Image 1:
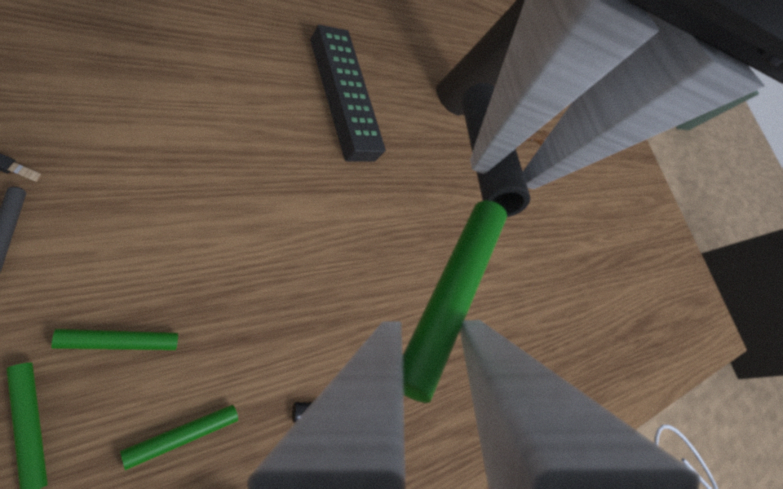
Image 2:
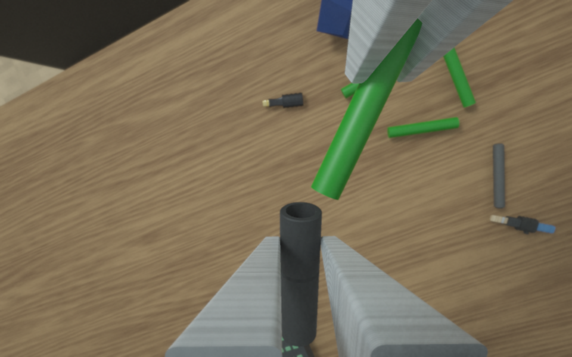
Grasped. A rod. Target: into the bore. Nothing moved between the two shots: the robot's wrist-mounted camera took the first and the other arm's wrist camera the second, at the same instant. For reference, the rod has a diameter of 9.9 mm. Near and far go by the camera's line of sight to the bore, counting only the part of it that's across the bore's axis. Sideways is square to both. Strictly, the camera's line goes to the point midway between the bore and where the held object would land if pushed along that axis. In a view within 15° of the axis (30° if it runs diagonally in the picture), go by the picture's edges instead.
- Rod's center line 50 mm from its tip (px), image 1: (423, 362)
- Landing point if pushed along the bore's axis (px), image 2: (323, 210)
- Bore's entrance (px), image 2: (300, 210)
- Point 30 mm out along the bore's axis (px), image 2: (302, 120)
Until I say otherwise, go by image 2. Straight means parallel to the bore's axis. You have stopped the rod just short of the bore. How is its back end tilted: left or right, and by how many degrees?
Right, 23°
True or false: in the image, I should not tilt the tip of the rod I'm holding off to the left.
True
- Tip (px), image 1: (489, 213)
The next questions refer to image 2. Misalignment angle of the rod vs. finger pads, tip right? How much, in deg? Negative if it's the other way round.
-26
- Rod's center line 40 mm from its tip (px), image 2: (380, 76)
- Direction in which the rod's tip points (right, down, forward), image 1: [0.44, -0.73, 0.53]
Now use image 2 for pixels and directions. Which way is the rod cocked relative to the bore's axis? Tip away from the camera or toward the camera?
Toward
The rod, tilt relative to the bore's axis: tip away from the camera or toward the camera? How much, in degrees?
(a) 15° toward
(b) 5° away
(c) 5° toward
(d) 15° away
a
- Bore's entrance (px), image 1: (507, 203)
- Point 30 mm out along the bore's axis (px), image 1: (529, 287)
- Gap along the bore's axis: 6.3 mm
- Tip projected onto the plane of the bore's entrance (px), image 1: (486, 197)
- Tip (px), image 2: (324, 193)
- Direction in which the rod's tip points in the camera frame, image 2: [-0.41, 0.90, 0.14]
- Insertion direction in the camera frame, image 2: [0.01, 0.93, 0.37]
